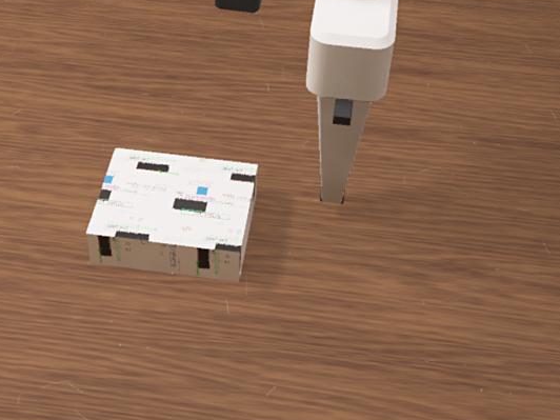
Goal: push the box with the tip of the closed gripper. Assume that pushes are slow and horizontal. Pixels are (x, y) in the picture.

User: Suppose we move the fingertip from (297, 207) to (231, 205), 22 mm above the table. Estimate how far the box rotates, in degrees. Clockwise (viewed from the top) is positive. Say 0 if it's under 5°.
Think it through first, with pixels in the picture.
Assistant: In the picture, it goes mostly left.
The center of mass is at (175, 213). Projected to the push's height, it's at (174, 202).
The push's line passes through the center of mass.
Pushing left, through the center of mass, slides it with almost no turn.
Answer: 0
